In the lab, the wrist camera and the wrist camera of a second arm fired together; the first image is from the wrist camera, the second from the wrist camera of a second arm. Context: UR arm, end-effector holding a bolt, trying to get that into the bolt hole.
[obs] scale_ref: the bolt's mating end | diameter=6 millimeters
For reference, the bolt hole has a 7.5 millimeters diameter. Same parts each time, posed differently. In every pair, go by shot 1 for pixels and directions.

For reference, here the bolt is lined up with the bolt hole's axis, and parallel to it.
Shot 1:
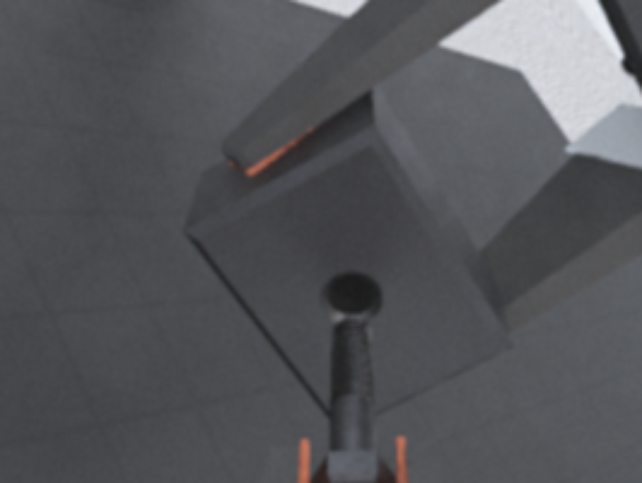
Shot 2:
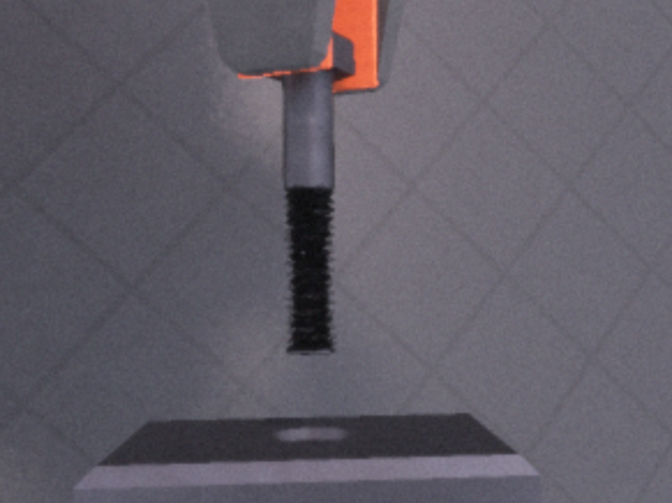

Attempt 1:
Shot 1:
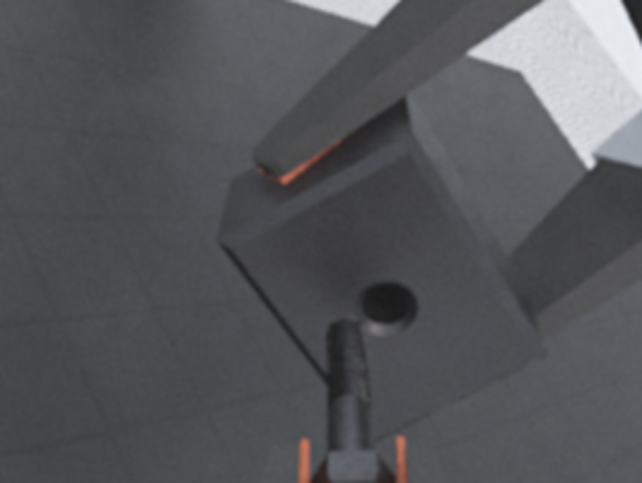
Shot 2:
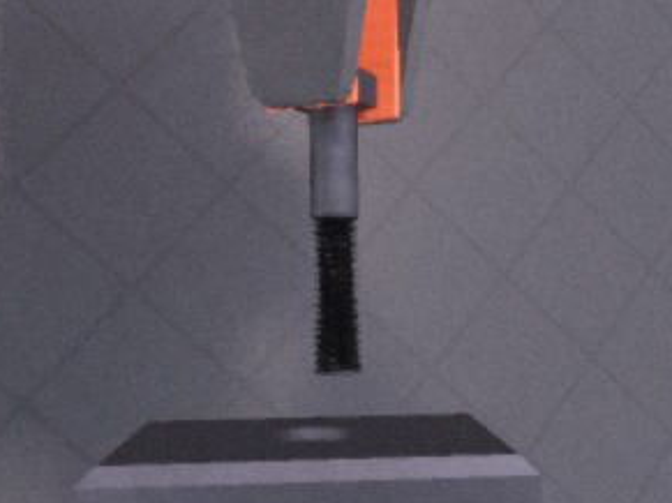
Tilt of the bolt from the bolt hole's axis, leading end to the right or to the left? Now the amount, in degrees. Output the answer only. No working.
Left, 0.9°

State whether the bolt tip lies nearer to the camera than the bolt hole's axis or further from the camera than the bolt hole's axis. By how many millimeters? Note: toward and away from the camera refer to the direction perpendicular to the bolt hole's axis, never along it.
0 mm

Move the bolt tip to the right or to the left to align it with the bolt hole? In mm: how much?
Right, 6 mm

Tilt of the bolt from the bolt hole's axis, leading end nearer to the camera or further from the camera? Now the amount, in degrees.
0.0°

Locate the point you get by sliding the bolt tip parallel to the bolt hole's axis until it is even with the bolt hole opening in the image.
(346,308)

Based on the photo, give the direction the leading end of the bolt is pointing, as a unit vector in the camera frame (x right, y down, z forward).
[-0.10, -0.44, 0.89]
